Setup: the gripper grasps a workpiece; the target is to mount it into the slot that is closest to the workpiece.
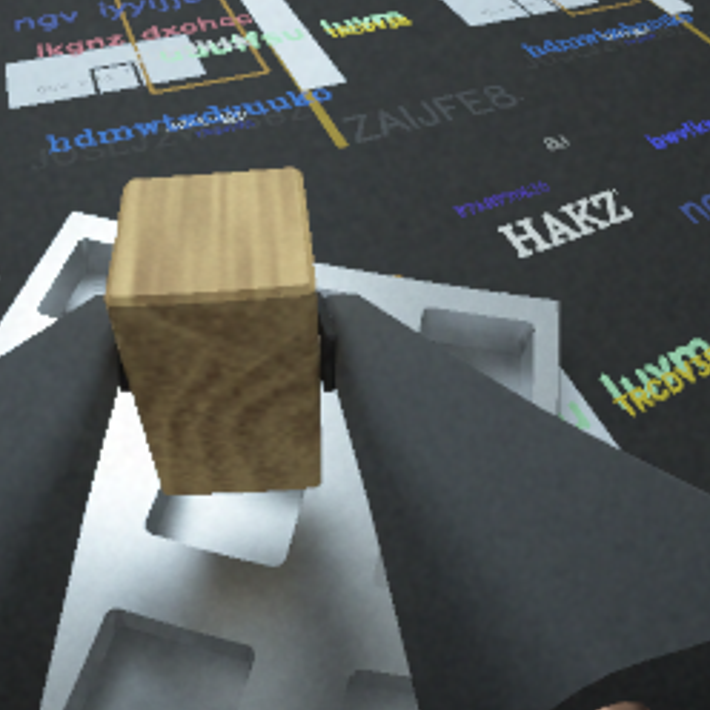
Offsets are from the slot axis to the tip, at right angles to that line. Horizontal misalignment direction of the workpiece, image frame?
right
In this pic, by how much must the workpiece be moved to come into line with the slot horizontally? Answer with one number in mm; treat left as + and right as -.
+2 mm
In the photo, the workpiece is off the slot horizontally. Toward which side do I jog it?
The left side
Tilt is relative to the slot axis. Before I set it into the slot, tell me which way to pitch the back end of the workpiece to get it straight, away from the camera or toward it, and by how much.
Toward the camera by 5°
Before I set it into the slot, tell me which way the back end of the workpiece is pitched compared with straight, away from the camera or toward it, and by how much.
Away from the camera by 5°
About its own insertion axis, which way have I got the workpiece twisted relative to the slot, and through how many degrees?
Counterclockwise, through 17 degrees.
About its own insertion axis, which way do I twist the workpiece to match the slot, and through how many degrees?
Clockwise, through 17 degrees.
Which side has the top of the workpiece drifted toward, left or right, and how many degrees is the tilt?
Left, 5°
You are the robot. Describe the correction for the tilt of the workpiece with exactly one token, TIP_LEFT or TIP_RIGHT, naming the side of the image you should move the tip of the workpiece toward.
TIP_LEFT
